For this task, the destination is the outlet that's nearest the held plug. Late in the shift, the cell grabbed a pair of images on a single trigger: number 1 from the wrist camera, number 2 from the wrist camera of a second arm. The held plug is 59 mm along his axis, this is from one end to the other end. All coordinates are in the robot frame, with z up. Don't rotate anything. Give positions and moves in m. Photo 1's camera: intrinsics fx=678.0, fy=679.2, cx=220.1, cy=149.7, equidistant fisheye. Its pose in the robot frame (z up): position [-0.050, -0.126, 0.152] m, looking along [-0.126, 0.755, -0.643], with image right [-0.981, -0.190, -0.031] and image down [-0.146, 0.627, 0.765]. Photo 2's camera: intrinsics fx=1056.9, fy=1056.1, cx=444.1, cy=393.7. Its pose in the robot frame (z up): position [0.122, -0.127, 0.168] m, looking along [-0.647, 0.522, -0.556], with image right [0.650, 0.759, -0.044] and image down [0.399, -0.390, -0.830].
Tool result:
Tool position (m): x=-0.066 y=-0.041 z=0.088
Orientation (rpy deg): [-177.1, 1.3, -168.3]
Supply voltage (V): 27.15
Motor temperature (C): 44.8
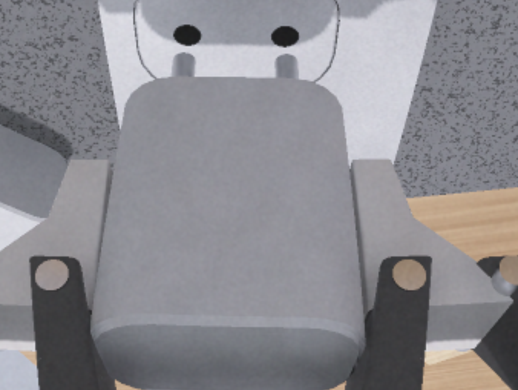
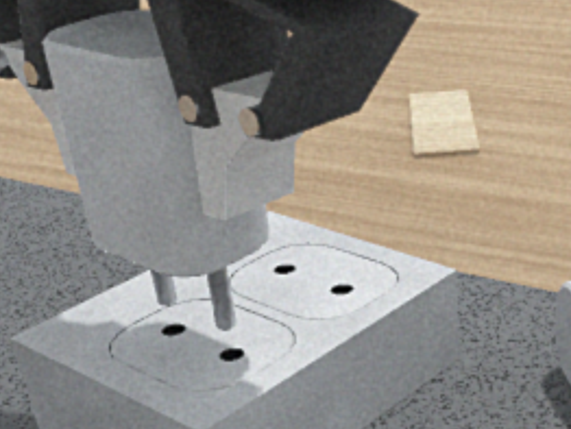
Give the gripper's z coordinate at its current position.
0.088 m
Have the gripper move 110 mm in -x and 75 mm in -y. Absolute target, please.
x=-0.176 y=-0.116 z=0.088
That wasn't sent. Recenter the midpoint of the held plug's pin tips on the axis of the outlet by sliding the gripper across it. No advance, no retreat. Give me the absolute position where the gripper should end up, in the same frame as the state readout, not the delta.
x=-0.066 y=-0.041 z=0.088
